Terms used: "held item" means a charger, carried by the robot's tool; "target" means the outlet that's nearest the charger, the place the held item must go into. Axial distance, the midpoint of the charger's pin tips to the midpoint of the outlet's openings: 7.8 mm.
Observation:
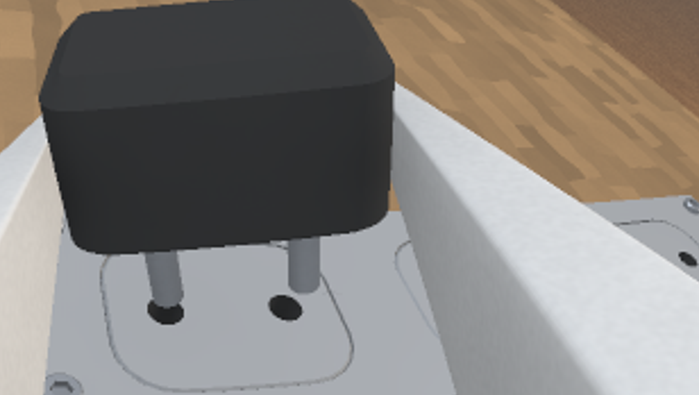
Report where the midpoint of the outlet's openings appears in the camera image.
(227, 309)

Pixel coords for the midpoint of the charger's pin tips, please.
(236, 293)

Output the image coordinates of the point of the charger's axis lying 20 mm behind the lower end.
(225, 179)

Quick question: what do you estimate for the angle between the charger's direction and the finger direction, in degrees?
90

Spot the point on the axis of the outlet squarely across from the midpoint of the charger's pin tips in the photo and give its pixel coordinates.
(239, 274)

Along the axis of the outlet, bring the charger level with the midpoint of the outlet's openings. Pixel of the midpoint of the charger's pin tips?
(223, 328)

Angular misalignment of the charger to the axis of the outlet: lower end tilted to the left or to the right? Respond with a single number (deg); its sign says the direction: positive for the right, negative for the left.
18

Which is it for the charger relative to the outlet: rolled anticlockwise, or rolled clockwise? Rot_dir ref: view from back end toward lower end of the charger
clockwise

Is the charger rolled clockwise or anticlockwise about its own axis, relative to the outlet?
clockwise

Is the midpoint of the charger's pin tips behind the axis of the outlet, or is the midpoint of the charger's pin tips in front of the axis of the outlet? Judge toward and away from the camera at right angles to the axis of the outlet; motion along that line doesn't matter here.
in front
